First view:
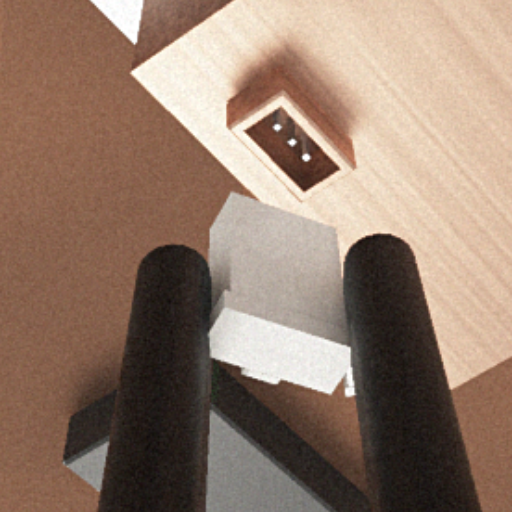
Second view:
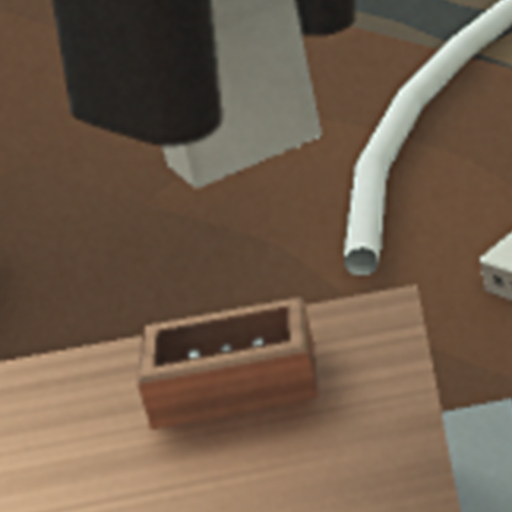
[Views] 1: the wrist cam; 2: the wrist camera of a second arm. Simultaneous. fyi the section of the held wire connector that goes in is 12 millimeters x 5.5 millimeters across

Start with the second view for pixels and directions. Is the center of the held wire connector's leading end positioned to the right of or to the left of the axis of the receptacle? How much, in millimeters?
6 mm right
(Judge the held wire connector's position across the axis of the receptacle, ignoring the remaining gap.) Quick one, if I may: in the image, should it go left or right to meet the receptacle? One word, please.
left
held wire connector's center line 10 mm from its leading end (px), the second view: (221, 48)
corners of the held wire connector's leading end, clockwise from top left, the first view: (231, 189), (336, 225), (312, 262), (209, 227)
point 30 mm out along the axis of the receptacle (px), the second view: (145, 43)
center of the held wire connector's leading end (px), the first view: (273, 226)
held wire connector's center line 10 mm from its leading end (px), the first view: (276, 301)
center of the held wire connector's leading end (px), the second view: (246, 153)
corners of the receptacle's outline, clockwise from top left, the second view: (156, 330), (288, 305), (290, 341), (152, 368)
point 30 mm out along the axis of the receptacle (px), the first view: (308, 350)
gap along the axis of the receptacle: 19 mm
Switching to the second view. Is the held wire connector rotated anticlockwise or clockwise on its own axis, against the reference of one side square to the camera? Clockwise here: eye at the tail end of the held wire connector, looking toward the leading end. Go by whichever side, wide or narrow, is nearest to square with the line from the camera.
anticlockwise
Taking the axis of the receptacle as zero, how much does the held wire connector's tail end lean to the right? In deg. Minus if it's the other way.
0
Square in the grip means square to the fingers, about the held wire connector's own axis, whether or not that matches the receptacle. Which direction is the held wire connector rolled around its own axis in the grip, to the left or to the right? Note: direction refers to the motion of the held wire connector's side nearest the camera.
left
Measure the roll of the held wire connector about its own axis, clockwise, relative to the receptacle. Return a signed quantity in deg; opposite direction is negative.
-27
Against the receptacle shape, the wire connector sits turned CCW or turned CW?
CCW
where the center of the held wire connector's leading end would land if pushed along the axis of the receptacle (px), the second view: (286, 328)
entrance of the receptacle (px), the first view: (292, 150)
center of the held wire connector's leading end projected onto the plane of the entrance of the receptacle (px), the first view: (268, 116)
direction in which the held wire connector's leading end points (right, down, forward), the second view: [0.09, 0.86, 0.50]
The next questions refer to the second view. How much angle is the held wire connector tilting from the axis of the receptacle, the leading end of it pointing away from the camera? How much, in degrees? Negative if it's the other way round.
0
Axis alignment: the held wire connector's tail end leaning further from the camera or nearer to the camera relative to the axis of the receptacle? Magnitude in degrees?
0°
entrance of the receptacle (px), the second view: (222, 335)
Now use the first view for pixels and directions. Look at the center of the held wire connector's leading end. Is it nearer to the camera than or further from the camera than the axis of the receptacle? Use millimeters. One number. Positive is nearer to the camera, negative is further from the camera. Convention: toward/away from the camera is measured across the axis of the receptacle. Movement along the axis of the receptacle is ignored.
5
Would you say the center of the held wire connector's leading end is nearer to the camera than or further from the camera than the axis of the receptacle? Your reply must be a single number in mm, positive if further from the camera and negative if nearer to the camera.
-5
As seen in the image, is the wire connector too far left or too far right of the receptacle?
Too far left
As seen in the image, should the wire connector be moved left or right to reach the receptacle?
Right
